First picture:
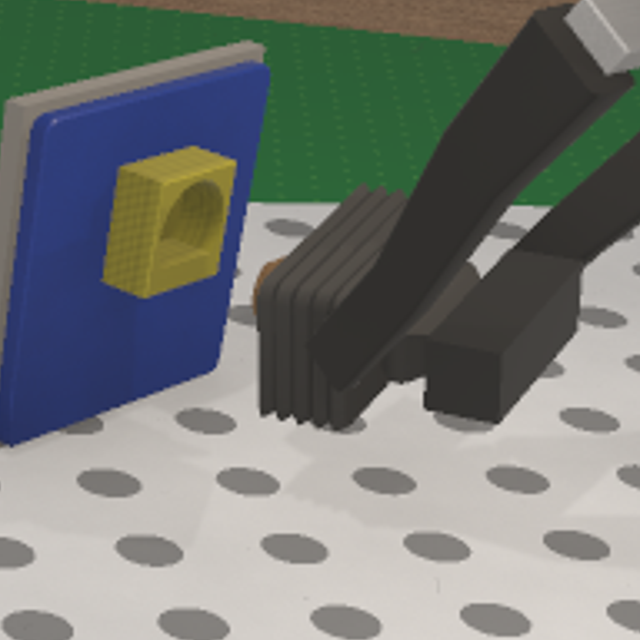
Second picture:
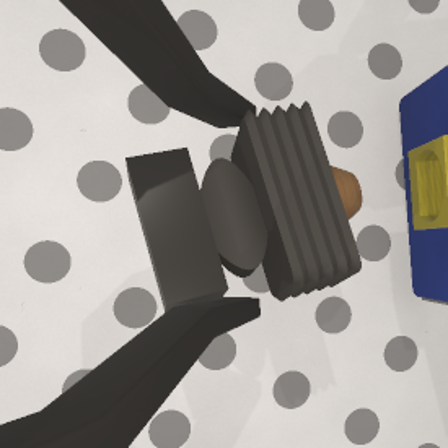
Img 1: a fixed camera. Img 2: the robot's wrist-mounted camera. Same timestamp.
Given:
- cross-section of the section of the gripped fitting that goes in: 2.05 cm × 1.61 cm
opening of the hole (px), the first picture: (191, 230)
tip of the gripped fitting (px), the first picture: (265, 290)
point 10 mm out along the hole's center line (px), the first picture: (226, 243)
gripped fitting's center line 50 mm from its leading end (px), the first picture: (474, 329)
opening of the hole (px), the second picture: (427, 186)
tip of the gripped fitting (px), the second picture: (352, 191)
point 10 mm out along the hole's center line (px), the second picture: (398, 187)
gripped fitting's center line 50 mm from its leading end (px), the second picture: (199, 226)
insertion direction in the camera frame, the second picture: [0.96, -0.08, 0.26]
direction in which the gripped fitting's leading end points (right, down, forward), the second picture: [0.90, -0.24, 0.35]
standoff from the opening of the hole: 22.9 mm
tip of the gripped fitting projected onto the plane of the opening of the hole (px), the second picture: (418, 188)
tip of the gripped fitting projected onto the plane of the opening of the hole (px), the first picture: (186, 259)
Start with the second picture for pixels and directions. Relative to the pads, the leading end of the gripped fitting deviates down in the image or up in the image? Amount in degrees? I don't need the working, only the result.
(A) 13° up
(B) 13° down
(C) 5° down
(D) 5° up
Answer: A
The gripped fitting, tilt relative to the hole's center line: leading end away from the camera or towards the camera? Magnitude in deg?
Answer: away, 7°
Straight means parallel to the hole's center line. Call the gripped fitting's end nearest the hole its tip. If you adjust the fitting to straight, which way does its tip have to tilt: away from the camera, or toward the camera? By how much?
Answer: Toward the camera, 7 degrees
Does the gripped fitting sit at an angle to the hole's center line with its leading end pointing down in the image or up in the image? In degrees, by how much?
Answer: up, 9°
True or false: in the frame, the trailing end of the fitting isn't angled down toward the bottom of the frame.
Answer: False
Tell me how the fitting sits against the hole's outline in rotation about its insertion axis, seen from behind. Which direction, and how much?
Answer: Counterclockwise, 13 degrees
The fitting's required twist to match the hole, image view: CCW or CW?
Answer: CW
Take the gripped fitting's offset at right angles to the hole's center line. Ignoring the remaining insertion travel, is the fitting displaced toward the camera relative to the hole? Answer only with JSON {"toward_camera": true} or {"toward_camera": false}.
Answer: {"toward_camera": false}
